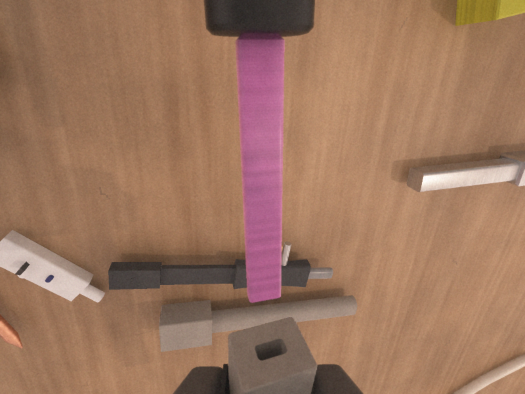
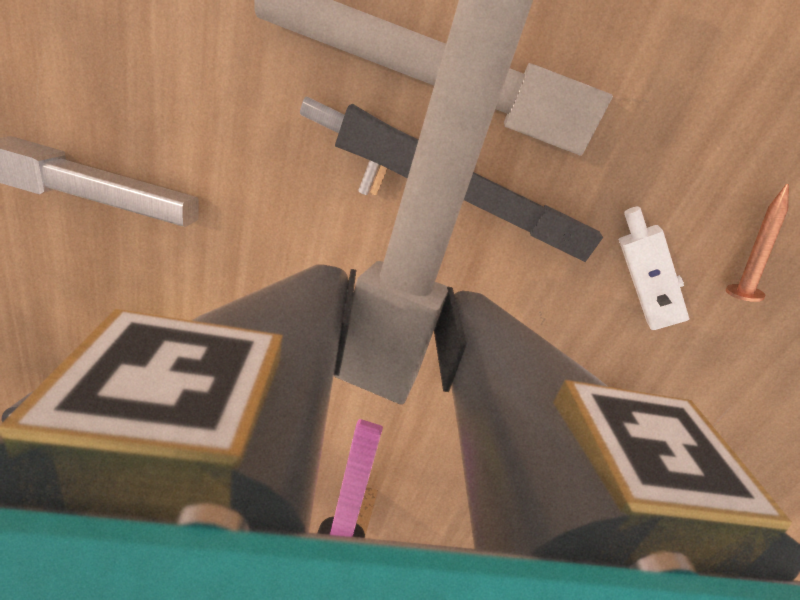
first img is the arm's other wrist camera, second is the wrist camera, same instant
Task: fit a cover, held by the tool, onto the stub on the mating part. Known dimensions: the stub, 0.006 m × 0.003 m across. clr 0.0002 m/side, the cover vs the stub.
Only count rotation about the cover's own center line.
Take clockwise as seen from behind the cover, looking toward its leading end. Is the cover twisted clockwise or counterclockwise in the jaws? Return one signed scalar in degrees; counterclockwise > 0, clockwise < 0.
-18.6

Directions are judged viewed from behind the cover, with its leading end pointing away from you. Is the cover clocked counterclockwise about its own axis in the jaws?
no

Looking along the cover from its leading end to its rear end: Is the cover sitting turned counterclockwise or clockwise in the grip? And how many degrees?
counterclockwise, 18.6°

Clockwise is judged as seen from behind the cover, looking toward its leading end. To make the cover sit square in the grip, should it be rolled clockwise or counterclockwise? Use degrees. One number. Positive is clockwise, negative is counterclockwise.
-18.6
